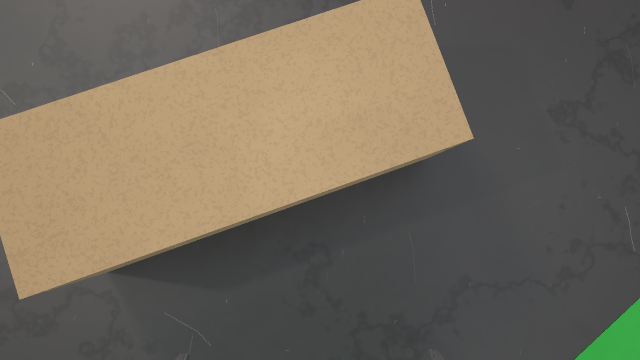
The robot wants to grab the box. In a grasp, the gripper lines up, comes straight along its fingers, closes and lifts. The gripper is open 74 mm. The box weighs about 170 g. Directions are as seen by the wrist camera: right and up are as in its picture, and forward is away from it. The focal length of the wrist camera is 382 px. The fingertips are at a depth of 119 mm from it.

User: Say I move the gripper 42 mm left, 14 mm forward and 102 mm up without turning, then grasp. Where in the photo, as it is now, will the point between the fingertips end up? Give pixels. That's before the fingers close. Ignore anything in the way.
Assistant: (189, 42)

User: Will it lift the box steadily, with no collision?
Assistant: No

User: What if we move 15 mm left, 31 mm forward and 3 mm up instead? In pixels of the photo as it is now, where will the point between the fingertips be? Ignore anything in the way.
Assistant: (272, 312)

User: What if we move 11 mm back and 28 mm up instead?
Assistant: (308, 272)

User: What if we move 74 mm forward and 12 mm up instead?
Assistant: (313, 263)
